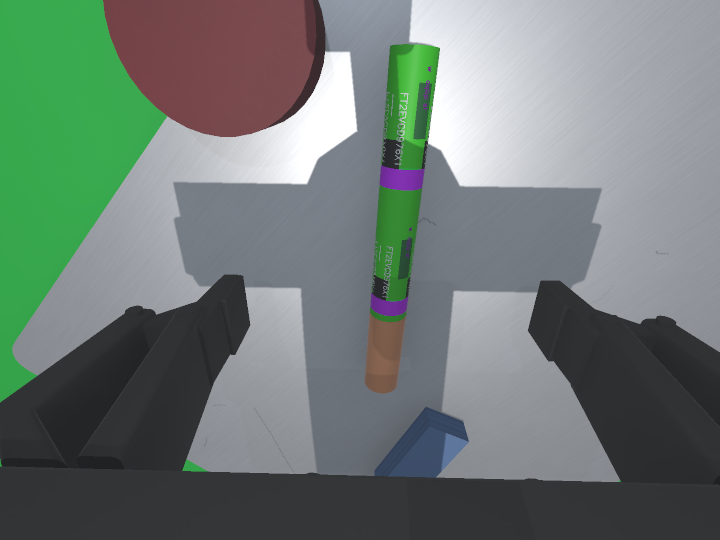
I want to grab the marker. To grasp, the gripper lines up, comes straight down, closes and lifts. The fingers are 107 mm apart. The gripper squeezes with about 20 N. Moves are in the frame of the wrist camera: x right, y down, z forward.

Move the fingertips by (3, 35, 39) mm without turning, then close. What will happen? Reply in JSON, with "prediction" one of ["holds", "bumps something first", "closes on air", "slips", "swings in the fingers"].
{"prediction": "holds"}

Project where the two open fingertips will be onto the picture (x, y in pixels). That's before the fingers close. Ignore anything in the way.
(278, 366) and (500, 371)

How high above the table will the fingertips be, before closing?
7 mm
